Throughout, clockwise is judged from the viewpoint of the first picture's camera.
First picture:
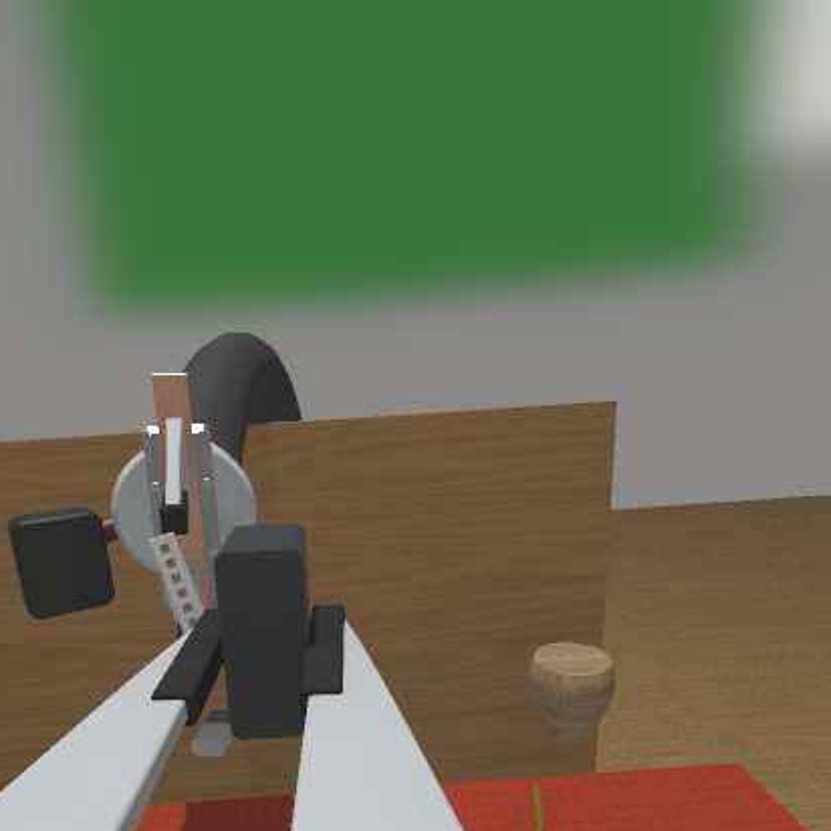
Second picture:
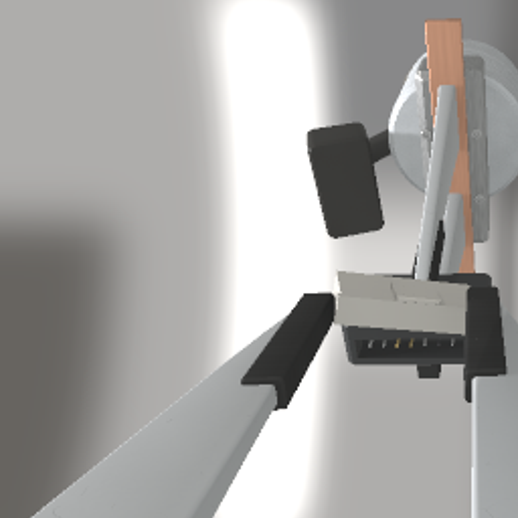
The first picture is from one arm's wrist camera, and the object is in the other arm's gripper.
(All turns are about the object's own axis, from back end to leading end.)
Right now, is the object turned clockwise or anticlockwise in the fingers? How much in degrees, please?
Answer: 14.6° anticlockwise

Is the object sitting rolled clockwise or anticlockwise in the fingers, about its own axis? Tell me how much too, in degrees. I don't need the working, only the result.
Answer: 14.6° anticlockwise
